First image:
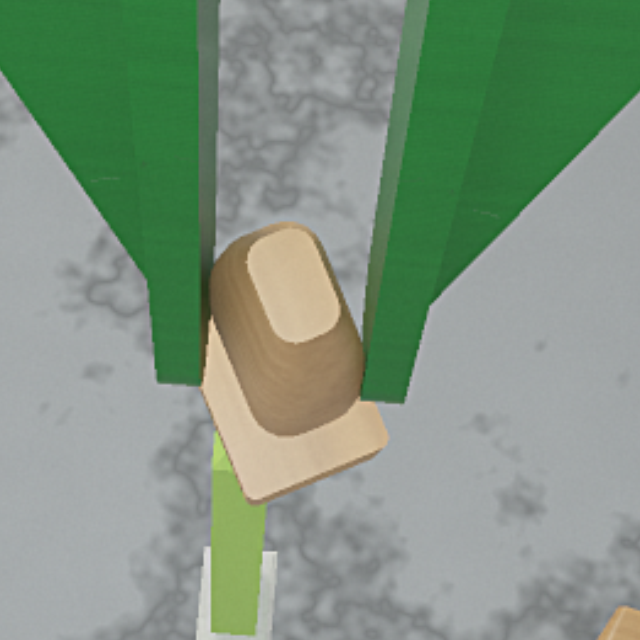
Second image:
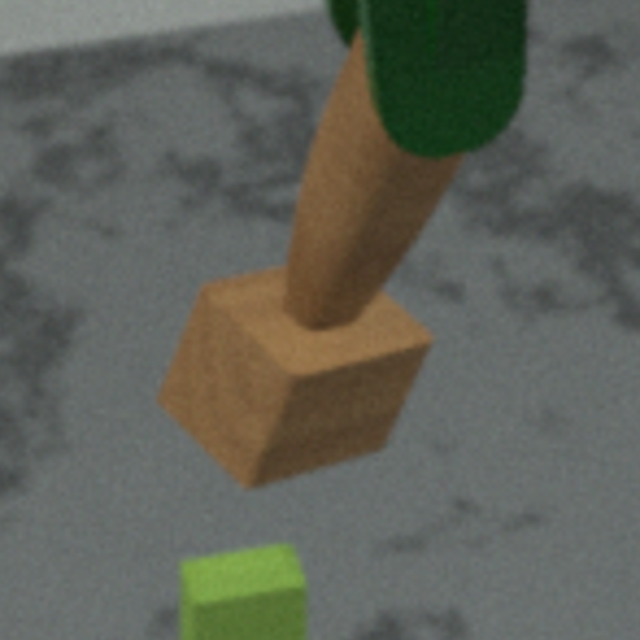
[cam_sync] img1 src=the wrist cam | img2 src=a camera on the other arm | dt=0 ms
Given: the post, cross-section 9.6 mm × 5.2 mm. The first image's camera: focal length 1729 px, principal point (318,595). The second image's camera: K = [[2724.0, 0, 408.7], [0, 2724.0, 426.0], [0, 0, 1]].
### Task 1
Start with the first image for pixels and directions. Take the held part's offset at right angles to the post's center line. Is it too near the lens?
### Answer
Yes

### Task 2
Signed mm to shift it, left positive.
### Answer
3 mm

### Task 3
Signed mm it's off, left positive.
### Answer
-3 mm

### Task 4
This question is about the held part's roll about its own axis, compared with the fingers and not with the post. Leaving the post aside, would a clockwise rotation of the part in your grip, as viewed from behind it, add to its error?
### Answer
No

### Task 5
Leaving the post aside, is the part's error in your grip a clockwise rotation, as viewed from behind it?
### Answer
No

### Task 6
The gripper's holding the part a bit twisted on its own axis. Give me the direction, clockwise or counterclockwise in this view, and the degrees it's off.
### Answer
Counterclockwise, 27°

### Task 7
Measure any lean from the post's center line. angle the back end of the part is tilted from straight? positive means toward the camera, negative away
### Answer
+19°

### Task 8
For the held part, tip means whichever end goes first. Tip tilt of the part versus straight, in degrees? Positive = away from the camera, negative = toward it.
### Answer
+19°

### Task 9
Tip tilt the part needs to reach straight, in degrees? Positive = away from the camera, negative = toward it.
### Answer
-19°

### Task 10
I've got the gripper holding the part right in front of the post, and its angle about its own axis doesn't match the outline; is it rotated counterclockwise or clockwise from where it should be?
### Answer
It's rotated 27° counterclockwise from where it should be.

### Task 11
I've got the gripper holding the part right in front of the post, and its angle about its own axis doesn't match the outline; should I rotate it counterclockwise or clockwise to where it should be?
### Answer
Rotate it 27° clockwise.
